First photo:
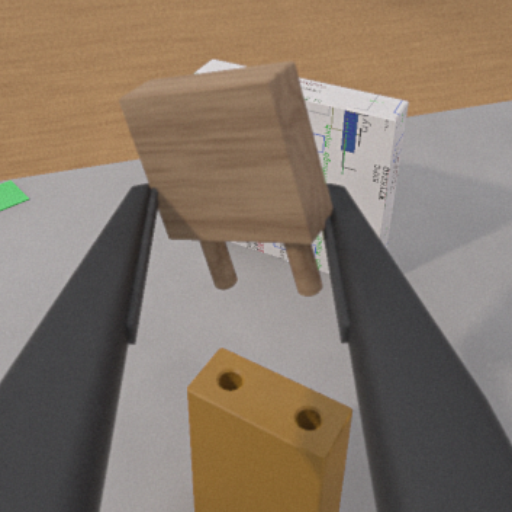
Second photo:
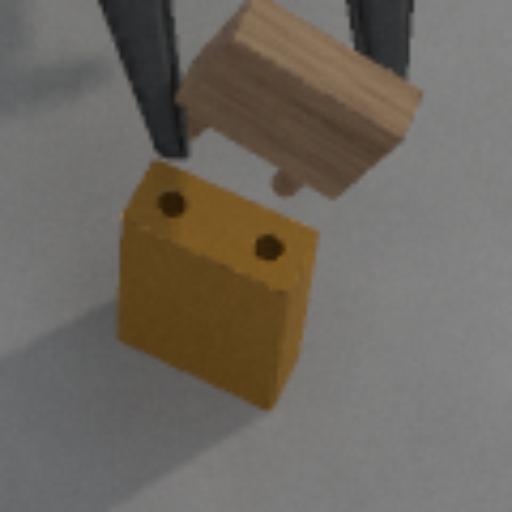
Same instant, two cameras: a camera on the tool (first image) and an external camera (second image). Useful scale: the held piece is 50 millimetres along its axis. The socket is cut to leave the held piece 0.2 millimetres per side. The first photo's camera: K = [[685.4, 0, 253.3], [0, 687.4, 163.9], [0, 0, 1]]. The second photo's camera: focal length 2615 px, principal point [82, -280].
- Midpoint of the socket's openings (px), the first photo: [268, 398]
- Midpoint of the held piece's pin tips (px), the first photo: [267, 287]
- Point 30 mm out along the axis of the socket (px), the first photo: [271, 309]
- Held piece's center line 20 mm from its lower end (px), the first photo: [243, 209]
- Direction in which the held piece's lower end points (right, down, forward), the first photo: [0.27, 0.89, 0.36]
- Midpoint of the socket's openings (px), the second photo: [220, 224]
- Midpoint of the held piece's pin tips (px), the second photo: [235, 156]
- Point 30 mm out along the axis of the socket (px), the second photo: [227, 151]
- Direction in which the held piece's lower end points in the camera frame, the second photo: [-0.30, 0.48, 0.83]
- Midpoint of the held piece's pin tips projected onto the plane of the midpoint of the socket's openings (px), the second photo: [226, 238]
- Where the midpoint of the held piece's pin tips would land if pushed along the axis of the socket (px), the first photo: [264, 387]

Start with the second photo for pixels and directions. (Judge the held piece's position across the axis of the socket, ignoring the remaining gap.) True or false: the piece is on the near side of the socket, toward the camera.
True

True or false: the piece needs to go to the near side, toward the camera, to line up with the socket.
False

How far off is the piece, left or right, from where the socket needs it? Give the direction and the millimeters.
1.6 mm right

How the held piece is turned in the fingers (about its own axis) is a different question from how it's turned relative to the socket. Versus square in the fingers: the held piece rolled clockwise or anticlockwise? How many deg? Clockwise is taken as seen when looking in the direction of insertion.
31° clockwise

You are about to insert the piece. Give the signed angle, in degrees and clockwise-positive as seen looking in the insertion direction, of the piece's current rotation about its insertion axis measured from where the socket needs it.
-3°

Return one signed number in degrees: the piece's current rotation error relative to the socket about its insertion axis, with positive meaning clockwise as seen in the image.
-3

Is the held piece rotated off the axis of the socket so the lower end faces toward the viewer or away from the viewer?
Away

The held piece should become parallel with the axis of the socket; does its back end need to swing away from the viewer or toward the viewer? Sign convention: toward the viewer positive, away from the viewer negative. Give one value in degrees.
-7

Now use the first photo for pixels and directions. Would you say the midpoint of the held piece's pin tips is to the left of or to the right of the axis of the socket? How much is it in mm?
1.2 mm left

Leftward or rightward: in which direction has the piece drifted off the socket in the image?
Leftward

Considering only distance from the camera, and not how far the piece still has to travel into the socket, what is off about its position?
It is too far from the camera

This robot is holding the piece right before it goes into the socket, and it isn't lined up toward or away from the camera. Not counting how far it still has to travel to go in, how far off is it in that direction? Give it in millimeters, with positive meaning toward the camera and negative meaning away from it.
-3.3 mm
